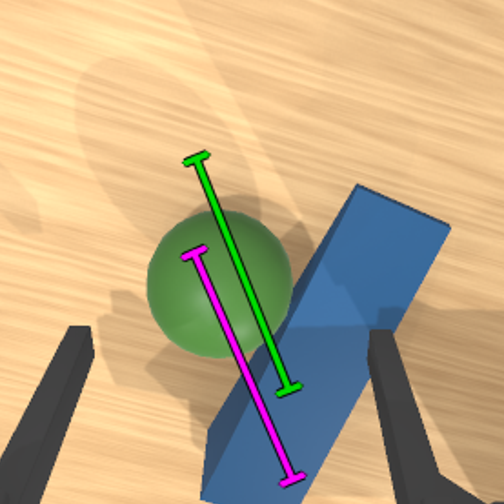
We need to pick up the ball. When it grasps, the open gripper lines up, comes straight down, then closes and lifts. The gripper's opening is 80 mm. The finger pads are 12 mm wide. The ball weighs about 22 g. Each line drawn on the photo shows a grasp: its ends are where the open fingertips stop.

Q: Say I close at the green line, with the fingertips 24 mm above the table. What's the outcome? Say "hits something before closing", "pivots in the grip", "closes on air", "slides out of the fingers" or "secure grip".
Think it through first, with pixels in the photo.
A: Open fingertips: (196, 158) and (288, 389)
Way in: clear.
The fingers overlap it by 17 mm from their tips.
Width at the pads: 38 mm
Once gripped, the pads press on it about 15° from head-on.
Weight: about 22 g
Center of mass: (220, 282), 8 mm horizontally from the middle of where it's gripped
The pads can hold that.
Answer: secure grip
